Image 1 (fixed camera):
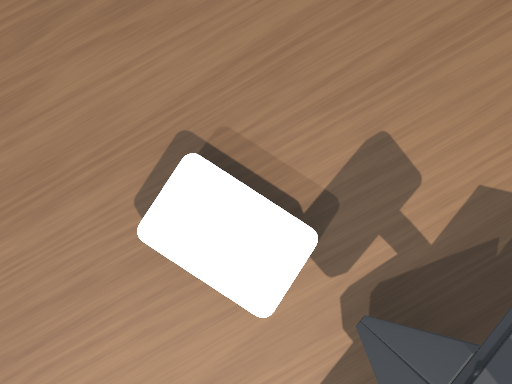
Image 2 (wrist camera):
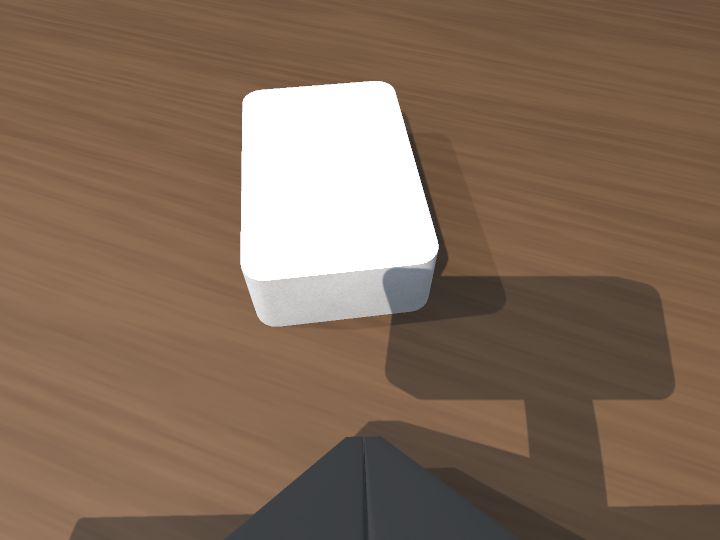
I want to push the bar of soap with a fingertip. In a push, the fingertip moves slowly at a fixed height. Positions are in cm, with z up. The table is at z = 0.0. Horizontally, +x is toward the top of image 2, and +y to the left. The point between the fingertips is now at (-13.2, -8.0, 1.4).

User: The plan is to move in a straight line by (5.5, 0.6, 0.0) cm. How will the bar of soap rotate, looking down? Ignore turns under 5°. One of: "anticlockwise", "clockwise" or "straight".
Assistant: straight

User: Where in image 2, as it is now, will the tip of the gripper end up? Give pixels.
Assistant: (343, 264)

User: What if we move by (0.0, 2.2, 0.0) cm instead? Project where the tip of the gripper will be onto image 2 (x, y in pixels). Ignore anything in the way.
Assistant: (269, 460)

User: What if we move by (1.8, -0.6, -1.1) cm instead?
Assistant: (386, 403)

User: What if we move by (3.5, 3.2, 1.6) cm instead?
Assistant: (230, 290)

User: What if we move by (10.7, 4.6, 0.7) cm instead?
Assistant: (226, 129)

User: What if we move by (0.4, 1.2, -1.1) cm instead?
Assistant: (316, 454)
